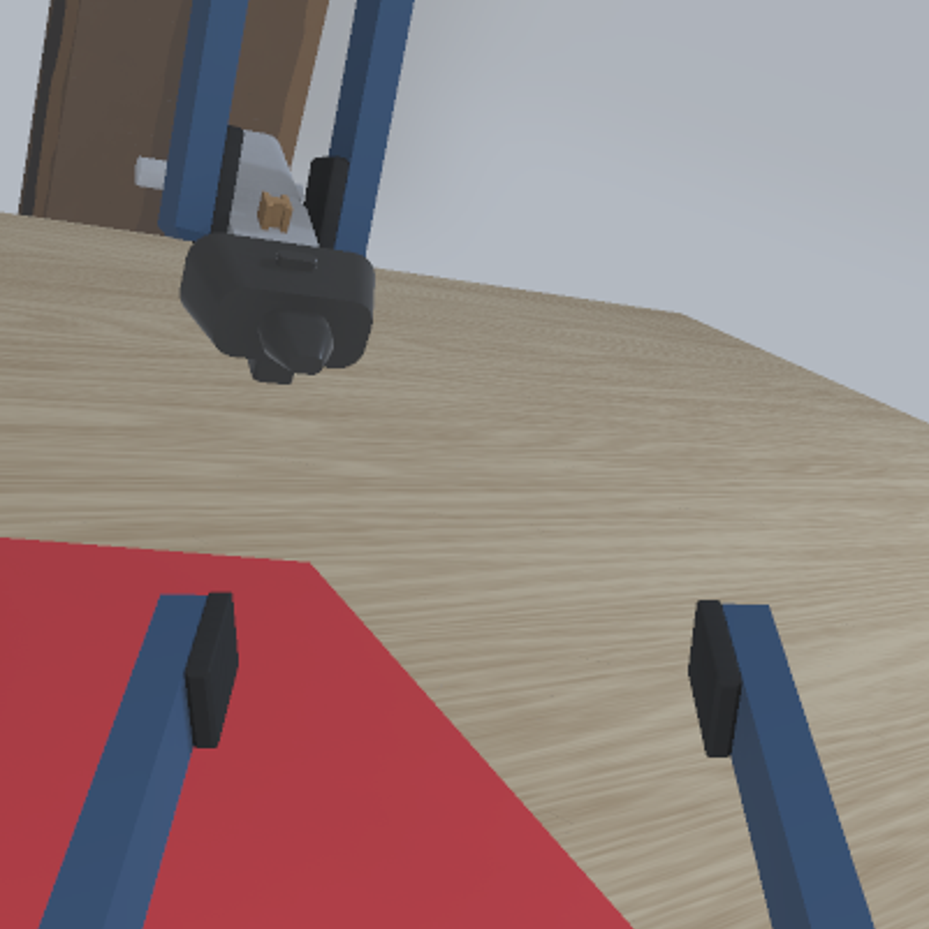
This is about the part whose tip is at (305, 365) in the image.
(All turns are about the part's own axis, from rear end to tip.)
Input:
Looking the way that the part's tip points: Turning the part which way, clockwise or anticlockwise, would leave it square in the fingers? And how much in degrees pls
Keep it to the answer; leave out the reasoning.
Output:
6.2° anticlockwise
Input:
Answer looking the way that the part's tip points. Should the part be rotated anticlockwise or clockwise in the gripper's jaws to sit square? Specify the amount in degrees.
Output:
6.2° anticlockwise
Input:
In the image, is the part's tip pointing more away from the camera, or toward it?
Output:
Toward
